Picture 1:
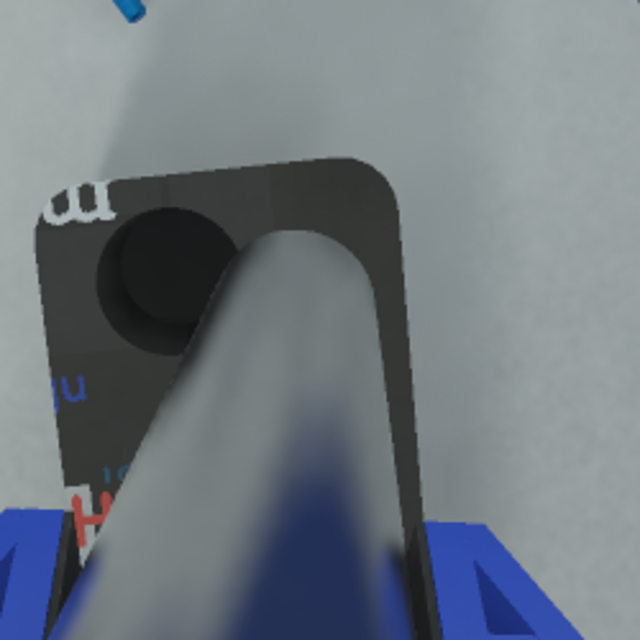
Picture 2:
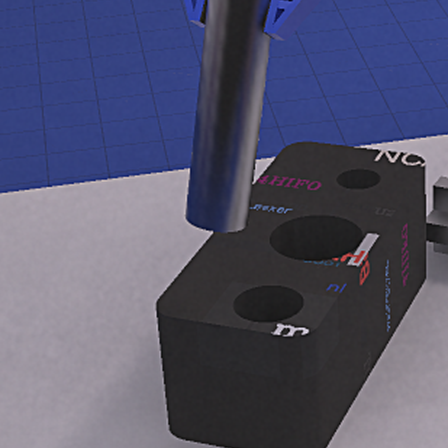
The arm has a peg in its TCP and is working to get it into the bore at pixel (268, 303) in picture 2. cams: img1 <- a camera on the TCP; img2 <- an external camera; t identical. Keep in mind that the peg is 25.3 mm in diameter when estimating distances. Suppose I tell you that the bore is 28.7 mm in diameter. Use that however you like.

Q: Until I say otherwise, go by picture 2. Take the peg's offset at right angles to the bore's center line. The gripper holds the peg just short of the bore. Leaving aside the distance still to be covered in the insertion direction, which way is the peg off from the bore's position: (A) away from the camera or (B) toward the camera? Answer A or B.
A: A
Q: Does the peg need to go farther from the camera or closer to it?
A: Closer to the camera, by 12 mm.
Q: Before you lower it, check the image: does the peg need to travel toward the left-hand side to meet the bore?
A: No
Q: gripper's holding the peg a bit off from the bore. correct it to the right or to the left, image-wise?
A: to the right
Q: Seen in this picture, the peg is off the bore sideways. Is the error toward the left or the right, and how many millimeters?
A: Toward the left, 18 mm
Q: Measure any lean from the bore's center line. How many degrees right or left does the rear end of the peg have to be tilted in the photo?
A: 10° left.
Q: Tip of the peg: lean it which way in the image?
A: Right
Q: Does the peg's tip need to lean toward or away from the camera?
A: It needs to lean away from the camera.
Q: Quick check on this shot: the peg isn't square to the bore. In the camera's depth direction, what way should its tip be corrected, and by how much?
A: Away from the camera, 5°
